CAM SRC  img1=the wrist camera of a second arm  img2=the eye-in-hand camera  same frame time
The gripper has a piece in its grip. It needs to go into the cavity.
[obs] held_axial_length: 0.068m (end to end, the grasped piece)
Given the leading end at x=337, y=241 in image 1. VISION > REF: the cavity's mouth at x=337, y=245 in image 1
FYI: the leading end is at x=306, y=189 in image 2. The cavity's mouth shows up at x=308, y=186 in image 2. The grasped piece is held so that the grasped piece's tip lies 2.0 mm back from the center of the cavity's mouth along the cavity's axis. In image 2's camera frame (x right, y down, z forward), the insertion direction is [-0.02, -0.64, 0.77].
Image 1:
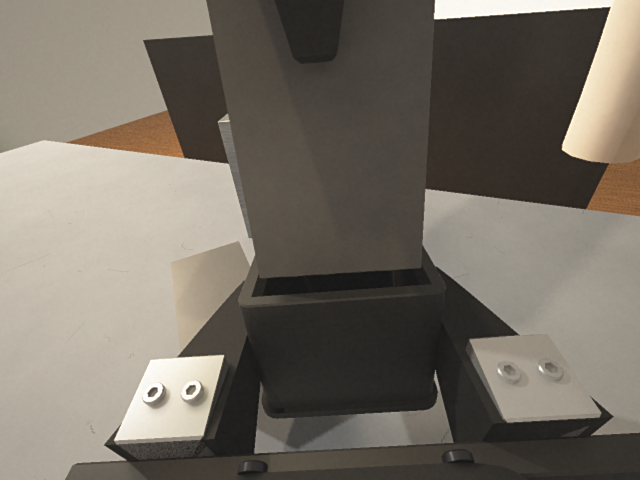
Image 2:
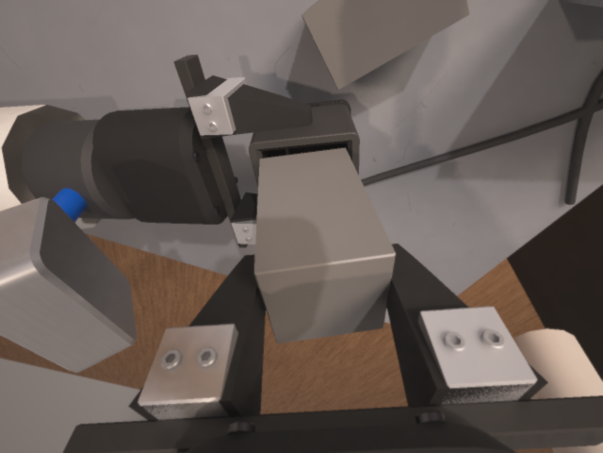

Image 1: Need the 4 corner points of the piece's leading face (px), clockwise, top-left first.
x=283, y=223, x=389, y=215, x=418, y=268, x=262, y=278
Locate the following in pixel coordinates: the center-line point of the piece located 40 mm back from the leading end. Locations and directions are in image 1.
x=327, y=95
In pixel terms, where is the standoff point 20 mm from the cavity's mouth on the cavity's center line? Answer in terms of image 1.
x=332, y=183
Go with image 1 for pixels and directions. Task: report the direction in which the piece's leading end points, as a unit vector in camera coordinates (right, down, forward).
[0.08, 0.91, 0.40]
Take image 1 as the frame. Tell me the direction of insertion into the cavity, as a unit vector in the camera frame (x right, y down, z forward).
[0.08, 0.88, 0.47]
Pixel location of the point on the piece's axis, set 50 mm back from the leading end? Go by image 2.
x=320, y=263
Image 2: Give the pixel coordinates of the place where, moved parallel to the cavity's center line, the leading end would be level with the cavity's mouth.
x=306, y=186
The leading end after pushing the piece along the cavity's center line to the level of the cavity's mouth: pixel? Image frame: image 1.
x=338, y=247
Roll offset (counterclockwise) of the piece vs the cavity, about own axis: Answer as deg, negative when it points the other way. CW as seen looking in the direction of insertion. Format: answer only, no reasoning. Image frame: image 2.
-1
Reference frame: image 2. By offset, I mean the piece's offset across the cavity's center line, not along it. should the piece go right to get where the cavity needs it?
yes
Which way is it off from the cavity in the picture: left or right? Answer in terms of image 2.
Left
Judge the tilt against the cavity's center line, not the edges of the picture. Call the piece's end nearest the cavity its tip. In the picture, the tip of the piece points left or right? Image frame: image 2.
left
